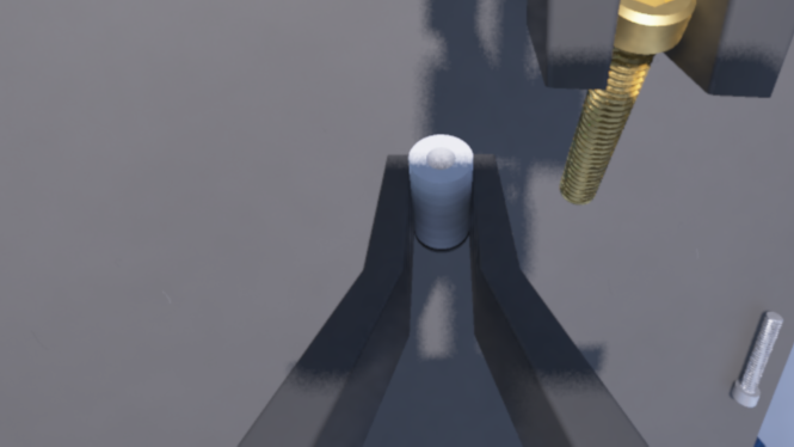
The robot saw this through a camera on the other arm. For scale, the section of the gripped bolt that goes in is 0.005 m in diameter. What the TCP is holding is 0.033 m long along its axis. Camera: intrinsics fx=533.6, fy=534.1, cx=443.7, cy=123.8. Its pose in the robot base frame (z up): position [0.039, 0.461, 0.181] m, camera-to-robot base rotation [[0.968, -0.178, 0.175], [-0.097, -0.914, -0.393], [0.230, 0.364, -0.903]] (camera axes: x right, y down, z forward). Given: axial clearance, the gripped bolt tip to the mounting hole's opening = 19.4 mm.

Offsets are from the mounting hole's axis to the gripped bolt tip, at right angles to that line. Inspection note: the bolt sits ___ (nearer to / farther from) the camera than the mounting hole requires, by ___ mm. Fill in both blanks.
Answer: Nearer to, 20 mm
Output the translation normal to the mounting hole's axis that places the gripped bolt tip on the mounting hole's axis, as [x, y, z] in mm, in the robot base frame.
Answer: [-12.1, 10.1, -25.0]
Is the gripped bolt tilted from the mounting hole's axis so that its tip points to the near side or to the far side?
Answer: Far side
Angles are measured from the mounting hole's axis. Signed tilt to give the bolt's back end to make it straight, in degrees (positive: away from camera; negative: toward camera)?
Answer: +8°
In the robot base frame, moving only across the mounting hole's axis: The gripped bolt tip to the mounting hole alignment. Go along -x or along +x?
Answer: -x
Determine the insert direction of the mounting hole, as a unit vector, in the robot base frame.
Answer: [0.00, -0.93, -0.37]
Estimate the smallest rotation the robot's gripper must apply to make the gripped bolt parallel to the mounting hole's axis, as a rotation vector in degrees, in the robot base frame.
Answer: [-8, 1, -3]
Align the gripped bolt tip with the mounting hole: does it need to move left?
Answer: Yes
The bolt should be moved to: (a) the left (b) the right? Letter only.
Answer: a
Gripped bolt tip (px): (577, 189)
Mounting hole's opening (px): (440, 158)
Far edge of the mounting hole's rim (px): (443, 147)
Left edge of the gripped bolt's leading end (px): (558, 187)
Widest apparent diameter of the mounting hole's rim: 30 px
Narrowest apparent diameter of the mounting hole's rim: 22 px
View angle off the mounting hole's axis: 42°
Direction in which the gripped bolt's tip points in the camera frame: [0.02, 0.60, 0.80]
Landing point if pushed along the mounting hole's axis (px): (556, 266)
